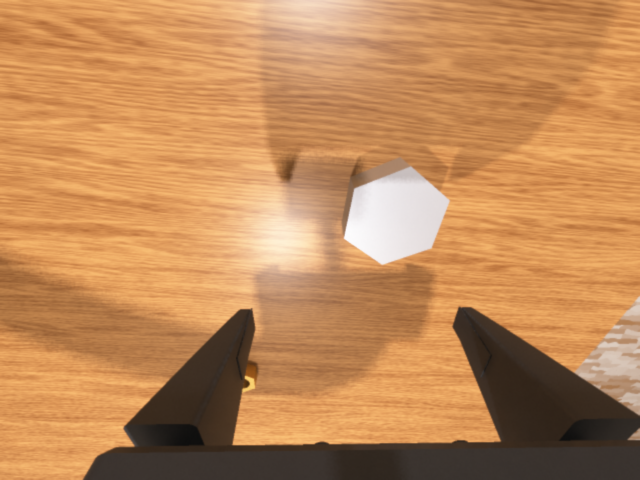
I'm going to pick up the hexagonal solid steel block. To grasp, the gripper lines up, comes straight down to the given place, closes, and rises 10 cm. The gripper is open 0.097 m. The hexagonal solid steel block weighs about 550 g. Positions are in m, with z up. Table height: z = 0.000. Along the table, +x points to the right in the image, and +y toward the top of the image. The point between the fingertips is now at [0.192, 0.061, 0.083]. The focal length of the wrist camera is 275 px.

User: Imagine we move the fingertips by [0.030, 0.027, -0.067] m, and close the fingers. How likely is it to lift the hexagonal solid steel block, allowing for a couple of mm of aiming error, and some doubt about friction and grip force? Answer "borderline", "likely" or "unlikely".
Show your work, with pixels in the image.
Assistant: Open fingertips: [315, 211] and [465, 210]
Their height above the table: 0.016 m
Way in: clear.
The fingers overlap it by 0.007 m from their tips.
Width at the pads: 0.061 m
Once gripped, the pads press on it about 5° from head-on.
Weight: about 550 g
Center of mass: [390, 212], 0.003 m horizontally from the middle of where it's gripped
The pads can hold that.
Answer: likely

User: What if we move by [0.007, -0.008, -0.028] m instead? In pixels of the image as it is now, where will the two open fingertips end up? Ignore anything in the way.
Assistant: [276, 293] and [442, 292]

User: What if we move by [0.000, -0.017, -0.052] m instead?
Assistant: [272, 279] and [415, 278]

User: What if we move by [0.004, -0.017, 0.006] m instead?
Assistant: [264, 352] and [460, 350]

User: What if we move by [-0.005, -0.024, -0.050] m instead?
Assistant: [265, 290] and [407, 288]

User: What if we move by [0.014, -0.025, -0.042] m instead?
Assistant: [293, 298] and [440, 297]

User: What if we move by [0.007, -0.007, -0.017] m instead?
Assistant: [275, 305] and [451, 304]

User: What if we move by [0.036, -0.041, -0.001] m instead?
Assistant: [328, 370] and [501, 368]

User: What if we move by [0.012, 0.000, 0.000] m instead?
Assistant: [279, 318] and [480, 316]
